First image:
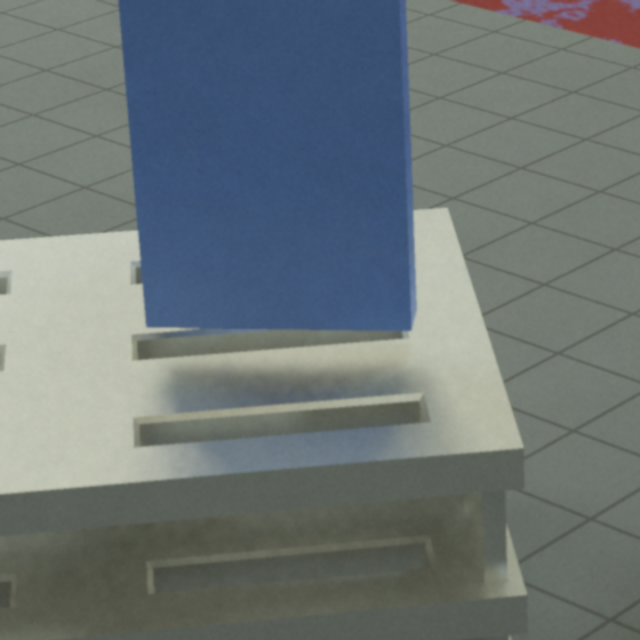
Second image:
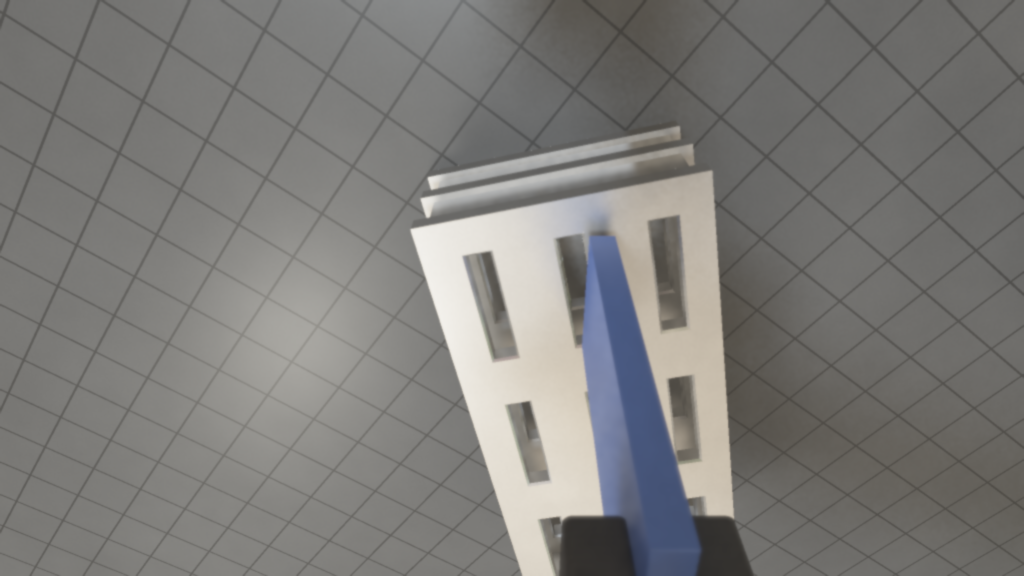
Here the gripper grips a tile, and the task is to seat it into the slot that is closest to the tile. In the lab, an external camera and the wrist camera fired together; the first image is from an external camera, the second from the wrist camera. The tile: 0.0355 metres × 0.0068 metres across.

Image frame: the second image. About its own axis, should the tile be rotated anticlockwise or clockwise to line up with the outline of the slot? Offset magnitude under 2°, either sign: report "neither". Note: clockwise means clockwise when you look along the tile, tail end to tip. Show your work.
Across its tip, its midline runs from [585, 294] to [610, 294]
Matched to the slot, that would run from [585, 296] to [610, 292]
So it's rolled about 12° clockwise
Answer: anticlockwise
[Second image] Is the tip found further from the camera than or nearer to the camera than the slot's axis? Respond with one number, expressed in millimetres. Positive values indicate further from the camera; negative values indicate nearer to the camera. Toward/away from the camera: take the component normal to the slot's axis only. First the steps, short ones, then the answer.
The second image: tip at [597, 294], slot at [579, 293]
The first image: tip at [282, 319], slot at [270, 336]
Let g be the gap along the axis, d the offset away from the second image's camera, and s the offset to the right in the second image
s ≈ 4.9 mm
In the second image it looks 0.9 mm out along the axis: 0.52 g + 0.85 d - 0.02 s = 0.9
In the first image it looks 2.1 mm out along the axis: 0.91 g - 0.01 d - 0.42 s = 2.1
Solving: g = 4.6 mm, d = -1.6 mm
Answer: -1.6
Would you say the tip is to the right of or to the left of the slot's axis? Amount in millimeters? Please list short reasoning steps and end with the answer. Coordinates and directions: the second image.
Tip at [597, 294], slot at [579, 293]
Gap along the axis ≈ 4.6 mm
Pushed straight in, it lands at [596, 285]
Its miss has a component of 17.5 px to the right
Scale that way ≈ 3.57 px/mm
Offset = 17.5 / 3.57 = 4.9 mm
Answer: right, 4.9 mm
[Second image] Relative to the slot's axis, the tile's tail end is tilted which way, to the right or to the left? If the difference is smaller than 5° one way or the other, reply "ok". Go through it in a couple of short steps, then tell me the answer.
Tip at [597, 294]
50 mm back along its center line: [620, 417]
If it were straight, that would be at [623, 417]
The difference has a component of 2.4 px to the left
At about 4.84 px/mm, that's 2.4 / 4.84 = 0.5 mm
Its tail end leans asin(0.5 / 50) = 1° that way, so its tip points to the right
Answer: ok
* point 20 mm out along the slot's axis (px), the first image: [260, 200]
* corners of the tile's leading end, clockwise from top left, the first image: [155, 307], [417, 311], [411, 331], [145, 328]
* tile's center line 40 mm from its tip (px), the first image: [265, 33]
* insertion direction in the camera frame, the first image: [0.01, 0.91, 0.42]
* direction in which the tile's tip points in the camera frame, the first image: [0.01, 0.91, 0.41]
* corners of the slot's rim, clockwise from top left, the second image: [555, 240], [582, 235], [601, 342], [577, 346]
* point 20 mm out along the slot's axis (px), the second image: [586, 333]
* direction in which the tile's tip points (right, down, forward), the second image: [0.02, -0.50, 0.86]
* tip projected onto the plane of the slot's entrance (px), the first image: [284, 350]
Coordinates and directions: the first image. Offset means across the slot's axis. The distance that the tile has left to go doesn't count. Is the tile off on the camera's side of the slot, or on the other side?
the camera's side
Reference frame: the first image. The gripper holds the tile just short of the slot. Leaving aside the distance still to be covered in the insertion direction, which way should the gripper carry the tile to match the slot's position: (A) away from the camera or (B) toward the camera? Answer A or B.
A
